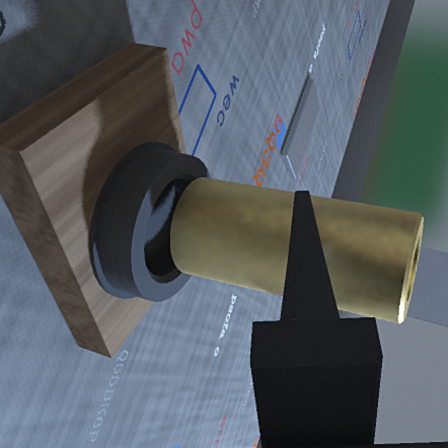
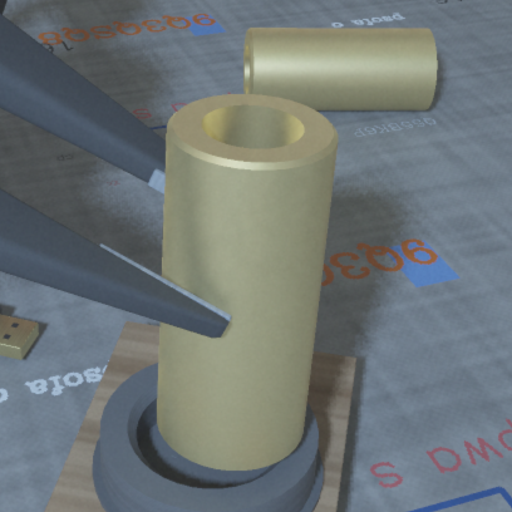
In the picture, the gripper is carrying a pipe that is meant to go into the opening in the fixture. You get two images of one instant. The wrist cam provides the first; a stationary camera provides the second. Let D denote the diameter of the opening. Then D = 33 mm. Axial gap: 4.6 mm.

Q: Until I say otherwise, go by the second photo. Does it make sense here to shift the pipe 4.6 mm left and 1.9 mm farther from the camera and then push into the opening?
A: Not yet. Swing the pipe's tail end 3° closer to the camera, pivoting on its tip. Then make that move, and push it straight in.
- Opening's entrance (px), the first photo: [177, 229]
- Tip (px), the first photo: [197, 225]
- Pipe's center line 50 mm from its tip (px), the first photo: [341, 254]
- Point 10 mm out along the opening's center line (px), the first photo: [204, 236]
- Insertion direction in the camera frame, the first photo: [-0.94, -0.22, 0.27]
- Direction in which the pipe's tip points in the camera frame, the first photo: [-0.94, -0.17, 0.30]
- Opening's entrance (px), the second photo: [209, 426]
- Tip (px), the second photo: [230, 418]
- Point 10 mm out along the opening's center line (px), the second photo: [210, 393]
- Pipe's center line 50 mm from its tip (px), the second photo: [245, 224]
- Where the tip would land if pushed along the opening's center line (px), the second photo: [229, 433]
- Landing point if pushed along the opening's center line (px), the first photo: [185, 222]
